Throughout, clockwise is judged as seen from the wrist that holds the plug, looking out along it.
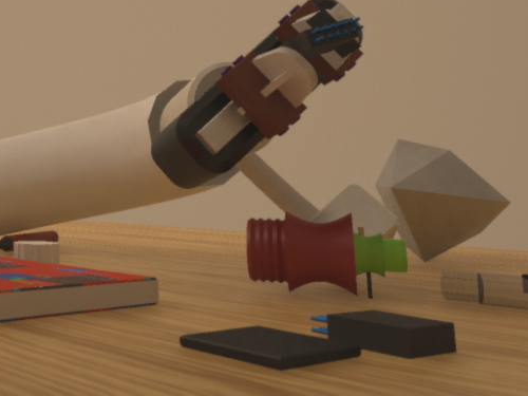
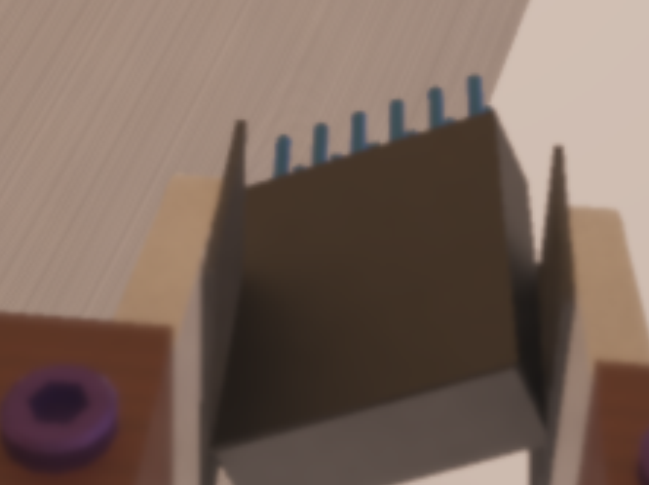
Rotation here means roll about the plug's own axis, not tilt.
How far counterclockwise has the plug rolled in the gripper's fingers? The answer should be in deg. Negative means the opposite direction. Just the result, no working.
25
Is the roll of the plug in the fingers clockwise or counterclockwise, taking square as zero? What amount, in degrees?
Counterclockwise, 25°
